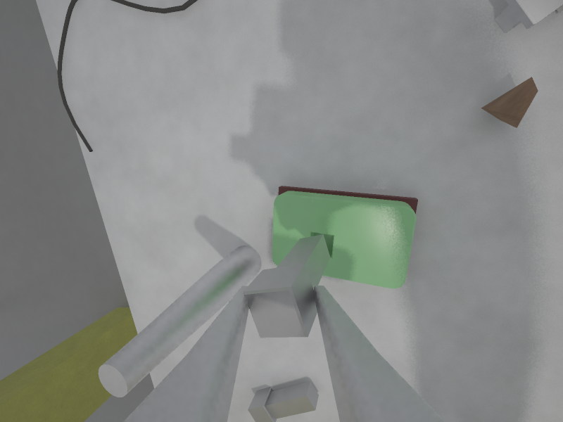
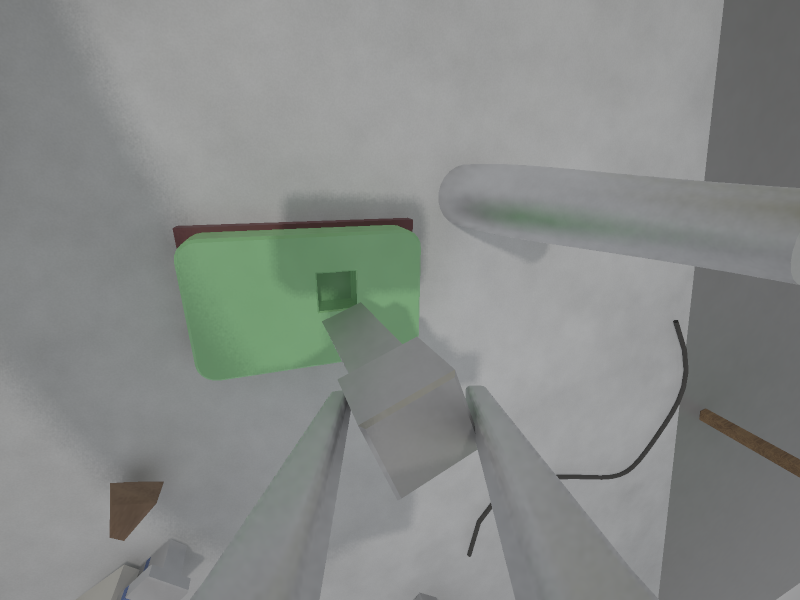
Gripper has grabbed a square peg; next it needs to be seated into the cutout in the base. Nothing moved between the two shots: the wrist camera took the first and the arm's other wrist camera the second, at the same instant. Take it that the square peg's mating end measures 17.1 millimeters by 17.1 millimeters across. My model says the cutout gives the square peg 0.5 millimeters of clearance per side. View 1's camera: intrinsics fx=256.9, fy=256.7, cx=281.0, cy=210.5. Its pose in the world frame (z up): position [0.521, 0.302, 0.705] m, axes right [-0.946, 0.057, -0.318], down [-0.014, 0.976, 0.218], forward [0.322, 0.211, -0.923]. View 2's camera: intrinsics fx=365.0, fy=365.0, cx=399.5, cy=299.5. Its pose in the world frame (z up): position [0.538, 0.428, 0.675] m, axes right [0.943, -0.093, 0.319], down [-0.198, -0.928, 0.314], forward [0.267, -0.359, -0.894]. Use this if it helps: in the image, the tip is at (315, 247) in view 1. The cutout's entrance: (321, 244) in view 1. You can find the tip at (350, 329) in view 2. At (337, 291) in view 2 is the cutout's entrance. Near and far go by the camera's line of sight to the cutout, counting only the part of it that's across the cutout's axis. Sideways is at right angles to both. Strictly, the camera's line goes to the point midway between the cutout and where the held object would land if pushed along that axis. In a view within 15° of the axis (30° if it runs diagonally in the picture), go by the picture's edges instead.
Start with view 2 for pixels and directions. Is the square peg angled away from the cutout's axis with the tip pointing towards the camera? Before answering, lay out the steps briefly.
If it were straight, the square peg would be seen about 26° from end-on
It's seen about 24° from end-on
Its back end leans 26 - 24 = 2° towards the camera, so its tip points away from the camera
Answer: no
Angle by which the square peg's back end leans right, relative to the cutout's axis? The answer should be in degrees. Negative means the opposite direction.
3
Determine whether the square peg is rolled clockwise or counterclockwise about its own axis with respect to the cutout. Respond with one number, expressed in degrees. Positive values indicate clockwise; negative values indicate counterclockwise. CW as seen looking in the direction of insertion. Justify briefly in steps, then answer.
Across its tip, its midline runs from (330, 339) to (368, 319)
Matched to the cutout, that would run from (328, 332) to (370, 326)
So it's rolled about 21° counterclockwise
Answer: -21
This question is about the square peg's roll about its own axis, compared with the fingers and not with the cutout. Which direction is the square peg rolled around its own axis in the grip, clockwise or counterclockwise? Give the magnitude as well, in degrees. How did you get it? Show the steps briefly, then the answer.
Across its tip, its midline runs from (330, 339) to (368, 319)
Square in the fingers, that would run from (329, 333) to (370, 325)
So it's rolled about 19° counterclockwise
Answer: counterclockwise, 19°
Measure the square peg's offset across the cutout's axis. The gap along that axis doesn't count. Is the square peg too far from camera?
Yes
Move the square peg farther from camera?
No
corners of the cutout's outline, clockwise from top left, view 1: (310, 232), (333, 235), (331, 257), (309, 253)
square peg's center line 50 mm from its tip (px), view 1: (291, 285)
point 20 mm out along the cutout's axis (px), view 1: (316, 254)
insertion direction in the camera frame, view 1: [0.32, -0.22, 0.92]
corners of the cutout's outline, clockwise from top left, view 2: (316, 274), (356, 271), (357, 307), (319, 311)
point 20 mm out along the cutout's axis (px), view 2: (345, 305)
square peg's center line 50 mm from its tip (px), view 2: (391, 388)
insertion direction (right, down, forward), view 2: [-0.32, -0.31, 0.89]
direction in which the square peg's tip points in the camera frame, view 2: [-0.36, -0.26, 0.90]
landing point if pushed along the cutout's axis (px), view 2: (338, 307)
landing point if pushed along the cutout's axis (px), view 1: (321, 235)
